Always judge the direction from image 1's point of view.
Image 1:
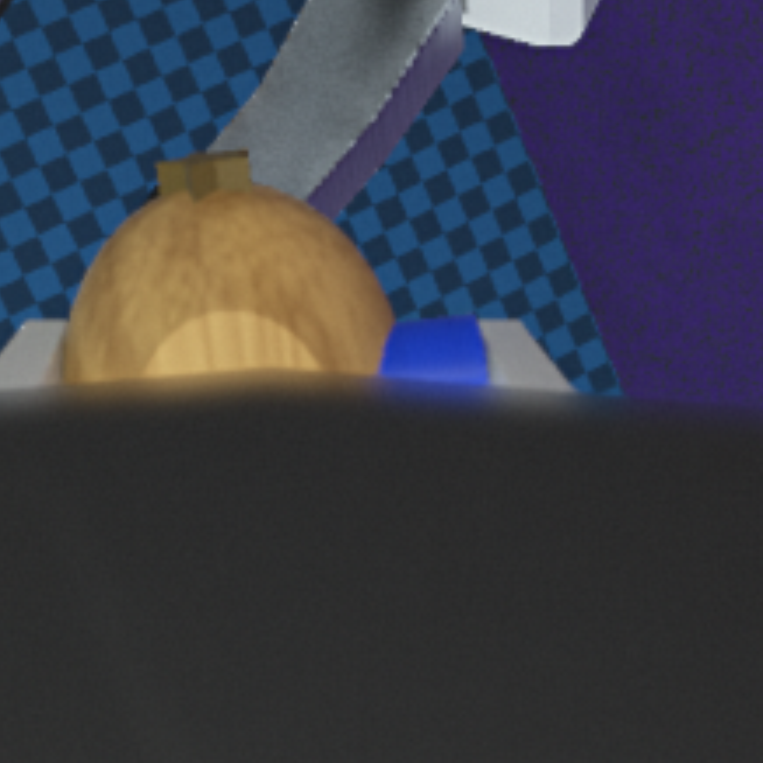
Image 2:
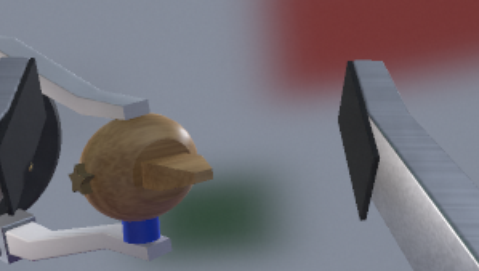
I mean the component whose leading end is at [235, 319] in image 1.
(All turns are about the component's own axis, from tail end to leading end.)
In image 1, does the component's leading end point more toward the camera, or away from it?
away

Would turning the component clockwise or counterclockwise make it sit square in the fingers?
clockwise

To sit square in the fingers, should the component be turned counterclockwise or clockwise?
clockwise

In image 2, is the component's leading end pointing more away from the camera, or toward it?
toward
